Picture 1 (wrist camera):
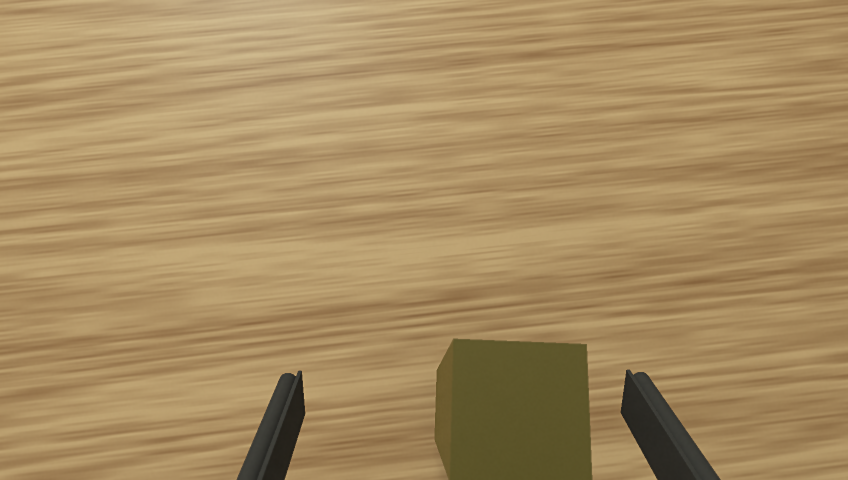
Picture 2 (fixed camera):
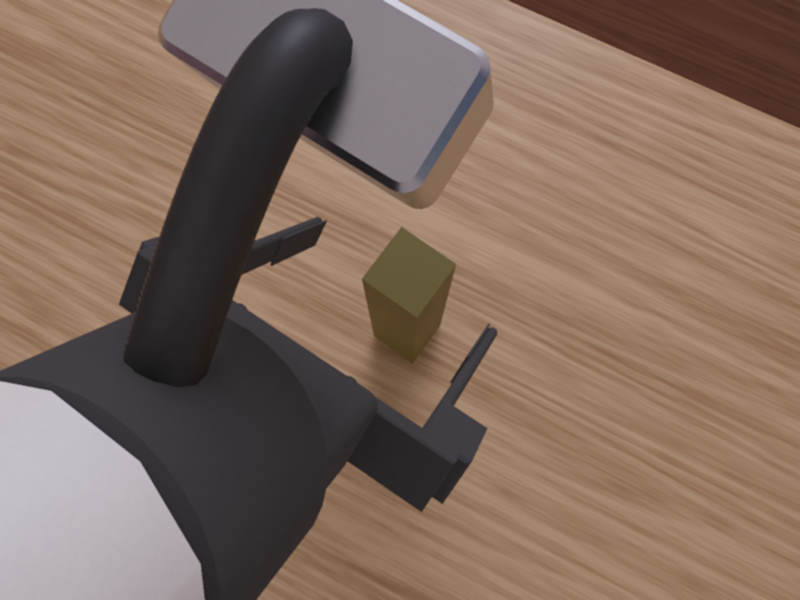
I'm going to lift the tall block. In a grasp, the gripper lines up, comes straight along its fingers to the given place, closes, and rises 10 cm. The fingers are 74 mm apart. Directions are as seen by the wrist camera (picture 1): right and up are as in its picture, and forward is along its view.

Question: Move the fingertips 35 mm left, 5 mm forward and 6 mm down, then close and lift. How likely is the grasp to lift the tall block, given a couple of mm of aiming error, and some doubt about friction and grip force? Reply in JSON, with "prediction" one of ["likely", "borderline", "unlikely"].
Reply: {"prediction": "unlikely"}

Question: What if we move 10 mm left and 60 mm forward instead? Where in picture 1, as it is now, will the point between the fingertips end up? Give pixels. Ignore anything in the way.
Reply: (421, 343)

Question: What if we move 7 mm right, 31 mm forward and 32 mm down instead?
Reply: (479, 474)
